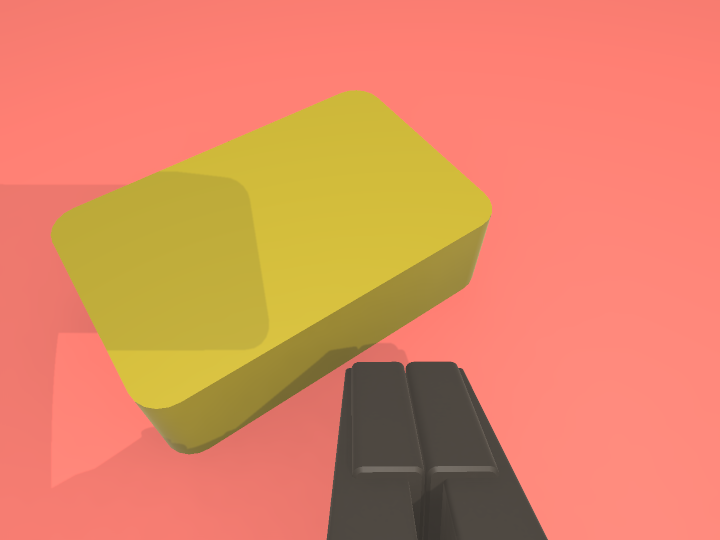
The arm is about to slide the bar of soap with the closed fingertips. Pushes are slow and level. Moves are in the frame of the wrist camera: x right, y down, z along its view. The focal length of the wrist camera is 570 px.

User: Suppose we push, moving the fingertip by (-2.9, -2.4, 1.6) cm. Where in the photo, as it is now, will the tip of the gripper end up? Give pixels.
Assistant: (263, 287)

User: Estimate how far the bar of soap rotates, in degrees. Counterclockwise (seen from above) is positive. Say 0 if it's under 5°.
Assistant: -27
